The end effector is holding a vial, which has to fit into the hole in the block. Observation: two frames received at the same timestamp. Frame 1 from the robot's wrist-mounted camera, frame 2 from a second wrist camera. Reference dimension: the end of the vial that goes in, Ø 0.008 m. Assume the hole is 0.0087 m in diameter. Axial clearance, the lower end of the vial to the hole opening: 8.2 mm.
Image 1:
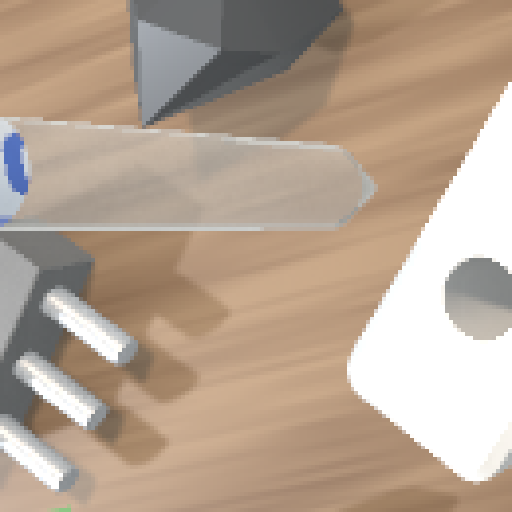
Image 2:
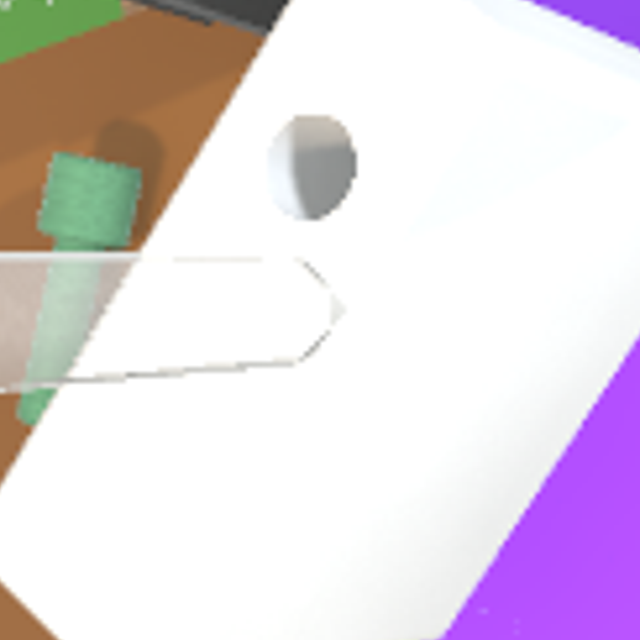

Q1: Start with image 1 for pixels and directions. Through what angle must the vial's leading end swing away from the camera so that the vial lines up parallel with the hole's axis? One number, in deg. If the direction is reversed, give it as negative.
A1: 1
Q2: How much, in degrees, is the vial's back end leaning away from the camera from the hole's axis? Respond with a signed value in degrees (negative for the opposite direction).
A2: 1
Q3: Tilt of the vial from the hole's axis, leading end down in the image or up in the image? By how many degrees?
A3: Down, 6 degrees
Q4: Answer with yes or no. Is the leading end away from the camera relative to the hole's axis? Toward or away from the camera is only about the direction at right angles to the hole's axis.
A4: Yes
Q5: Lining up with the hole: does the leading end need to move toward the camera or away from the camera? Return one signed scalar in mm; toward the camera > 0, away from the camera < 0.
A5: 5
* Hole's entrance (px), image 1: [481, 298]
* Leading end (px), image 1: [366, 188]
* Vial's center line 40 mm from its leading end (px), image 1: [86, 177]
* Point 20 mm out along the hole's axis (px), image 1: [383, 329]
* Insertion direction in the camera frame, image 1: [0.38, -0.07, 0.92]
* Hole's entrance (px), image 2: [309, 166]
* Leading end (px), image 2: [334, 308]
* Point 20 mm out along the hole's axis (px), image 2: [152, 128]
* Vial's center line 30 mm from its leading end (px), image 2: [80, 319]
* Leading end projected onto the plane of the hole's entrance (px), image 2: [391, 316]
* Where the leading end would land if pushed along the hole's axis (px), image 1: [406, 182]
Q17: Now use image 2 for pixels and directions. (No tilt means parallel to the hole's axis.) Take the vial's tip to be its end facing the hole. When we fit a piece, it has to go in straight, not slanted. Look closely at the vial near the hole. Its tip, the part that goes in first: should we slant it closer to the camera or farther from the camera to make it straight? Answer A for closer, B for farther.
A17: A
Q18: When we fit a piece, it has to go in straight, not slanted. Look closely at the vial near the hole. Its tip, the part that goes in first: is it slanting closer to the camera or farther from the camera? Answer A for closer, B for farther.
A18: B
